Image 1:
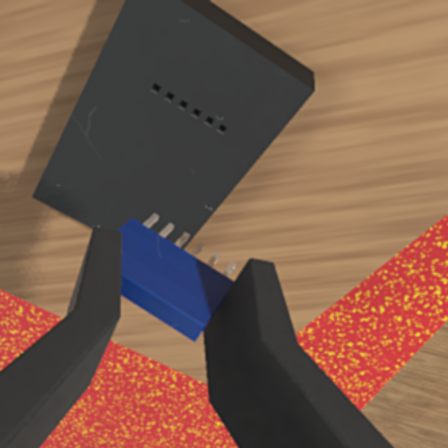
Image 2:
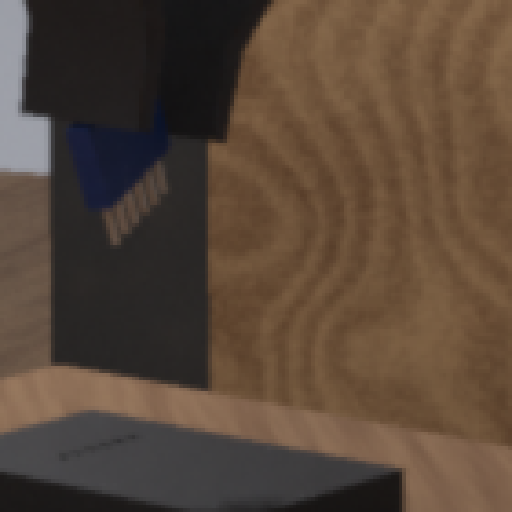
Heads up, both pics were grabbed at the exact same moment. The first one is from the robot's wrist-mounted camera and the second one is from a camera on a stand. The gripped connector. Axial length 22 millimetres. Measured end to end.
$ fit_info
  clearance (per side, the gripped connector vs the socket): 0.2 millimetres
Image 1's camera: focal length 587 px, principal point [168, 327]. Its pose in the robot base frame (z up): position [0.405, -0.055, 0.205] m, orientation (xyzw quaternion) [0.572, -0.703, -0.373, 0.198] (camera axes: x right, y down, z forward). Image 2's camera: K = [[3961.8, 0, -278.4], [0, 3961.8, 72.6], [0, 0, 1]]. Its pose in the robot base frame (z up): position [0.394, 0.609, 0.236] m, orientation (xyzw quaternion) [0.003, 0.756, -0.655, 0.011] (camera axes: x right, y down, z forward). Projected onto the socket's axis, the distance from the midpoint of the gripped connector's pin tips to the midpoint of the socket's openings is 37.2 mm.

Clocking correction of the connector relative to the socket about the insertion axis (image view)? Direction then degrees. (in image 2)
CW 10.7 deg
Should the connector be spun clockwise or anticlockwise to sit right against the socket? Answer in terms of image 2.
clockwise
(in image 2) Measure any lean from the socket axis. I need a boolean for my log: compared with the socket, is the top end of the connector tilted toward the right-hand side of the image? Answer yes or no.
no
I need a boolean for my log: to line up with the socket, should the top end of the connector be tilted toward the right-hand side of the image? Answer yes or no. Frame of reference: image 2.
yes
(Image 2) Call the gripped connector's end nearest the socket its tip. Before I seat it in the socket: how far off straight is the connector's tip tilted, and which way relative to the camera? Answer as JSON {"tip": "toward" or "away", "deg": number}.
{"tip": "away", "deg": 14.7}
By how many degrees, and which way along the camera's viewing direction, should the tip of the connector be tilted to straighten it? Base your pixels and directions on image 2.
14.7° toward the camera
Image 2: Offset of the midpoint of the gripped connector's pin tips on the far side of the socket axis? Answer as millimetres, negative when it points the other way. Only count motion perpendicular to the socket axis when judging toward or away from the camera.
4.5
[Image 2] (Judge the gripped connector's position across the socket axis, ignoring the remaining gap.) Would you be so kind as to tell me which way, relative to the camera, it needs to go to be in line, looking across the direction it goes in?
Toward the camera
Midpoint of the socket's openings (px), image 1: [189, 109]
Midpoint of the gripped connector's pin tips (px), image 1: [194, 240]
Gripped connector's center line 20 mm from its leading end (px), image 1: [147, 293]
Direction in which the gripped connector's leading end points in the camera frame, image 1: [0.42, -0.55, 0.72]
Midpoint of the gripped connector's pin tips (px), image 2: [140, 217]
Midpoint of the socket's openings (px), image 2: [99, 447]
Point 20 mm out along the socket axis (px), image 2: [98, 327]
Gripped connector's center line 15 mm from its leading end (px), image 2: [118, 136]
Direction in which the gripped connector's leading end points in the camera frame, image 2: [0.28, 0.89, 0.35]
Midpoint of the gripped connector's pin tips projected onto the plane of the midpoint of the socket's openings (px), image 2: [141, 440]
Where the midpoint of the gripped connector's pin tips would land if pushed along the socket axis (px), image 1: [213, 135]
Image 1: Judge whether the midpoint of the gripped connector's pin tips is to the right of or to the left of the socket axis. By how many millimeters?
Right, 6.5 mm
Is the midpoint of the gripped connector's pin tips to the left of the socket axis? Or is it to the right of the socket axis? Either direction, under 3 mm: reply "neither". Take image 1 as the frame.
Right
